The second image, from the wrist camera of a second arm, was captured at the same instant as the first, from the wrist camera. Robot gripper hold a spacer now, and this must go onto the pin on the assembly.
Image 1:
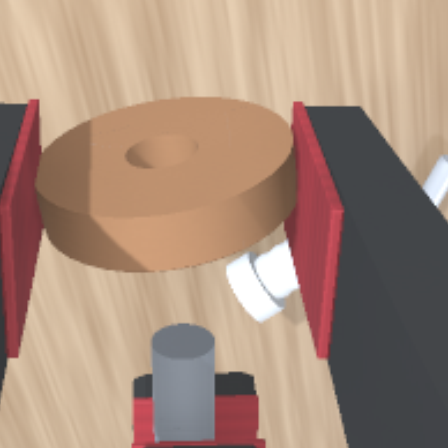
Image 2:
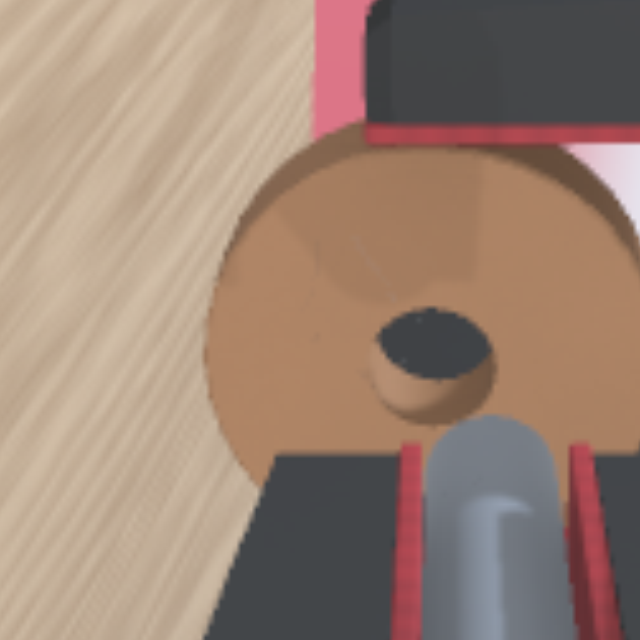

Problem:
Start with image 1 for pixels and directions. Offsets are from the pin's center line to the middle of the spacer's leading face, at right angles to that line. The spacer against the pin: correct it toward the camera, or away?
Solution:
toward the camera
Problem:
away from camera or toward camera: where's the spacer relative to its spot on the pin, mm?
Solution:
away from camera, 3.8 mm
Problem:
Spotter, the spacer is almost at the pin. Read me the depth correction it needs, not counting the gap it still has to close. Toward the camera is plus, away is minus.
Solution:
+3.8 mm
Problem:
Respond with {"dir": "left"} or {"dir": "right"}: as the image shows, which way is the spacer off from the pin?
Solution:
{"dir": "left"}
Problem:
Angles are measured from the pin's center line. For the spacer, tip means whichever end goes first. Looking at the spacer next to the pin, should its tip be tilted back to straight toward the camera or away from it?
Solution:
Its tip should be tilted back toward the camera.
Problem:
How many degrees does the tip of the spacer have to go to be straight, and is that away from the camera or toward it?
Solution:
2°, toward the camera
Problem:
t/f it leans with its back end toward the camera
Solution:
true
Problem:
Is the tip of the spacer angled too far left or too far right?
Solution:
Too far right
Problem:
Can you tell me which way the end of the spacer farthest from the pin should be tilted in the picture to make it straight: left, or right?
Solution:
Right
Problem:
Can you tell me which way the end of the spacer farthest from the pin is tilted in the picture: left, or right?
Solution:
Left
